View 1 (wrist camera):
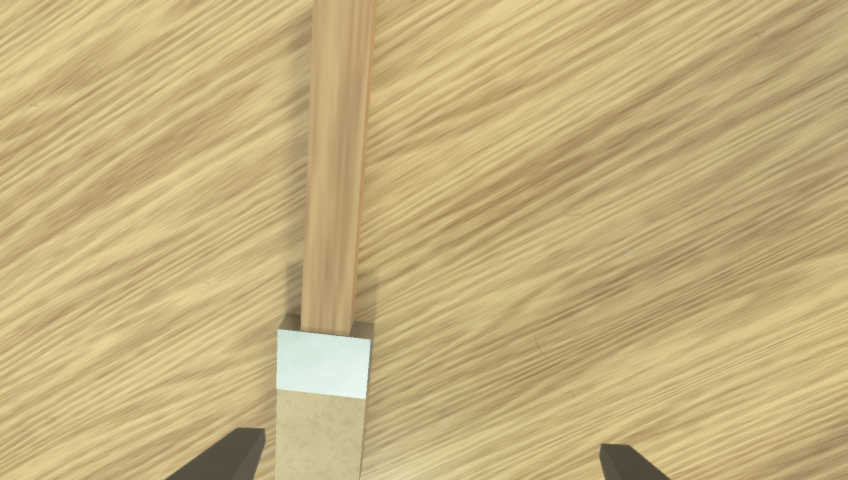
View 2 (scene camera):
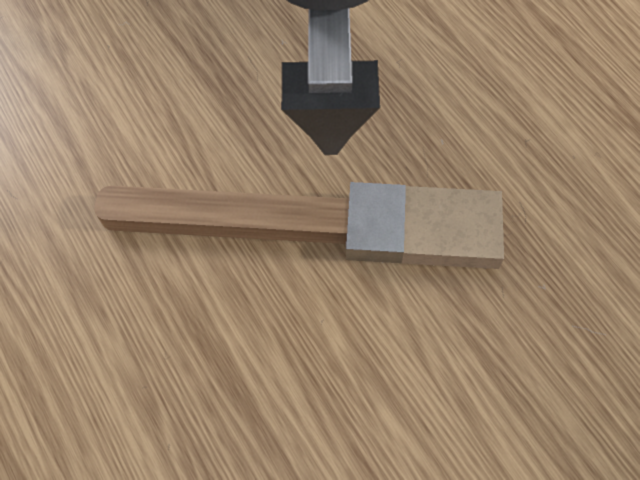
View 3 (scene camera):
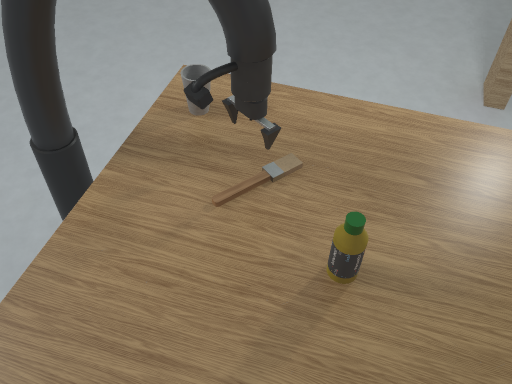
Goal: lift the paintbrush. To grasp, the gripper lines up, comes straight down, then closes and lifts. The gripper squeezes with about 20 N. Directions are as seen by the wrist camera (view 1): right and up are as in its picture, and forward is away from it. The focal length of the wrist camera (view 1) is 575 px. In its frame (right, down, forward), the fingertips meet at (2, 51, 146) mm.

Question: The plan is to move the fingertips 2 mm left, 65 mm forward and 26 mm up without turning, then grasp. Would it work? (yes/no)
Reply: no

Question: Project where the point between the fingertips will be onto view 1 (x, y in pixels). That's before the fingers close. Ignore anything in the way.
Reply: (423, 308)
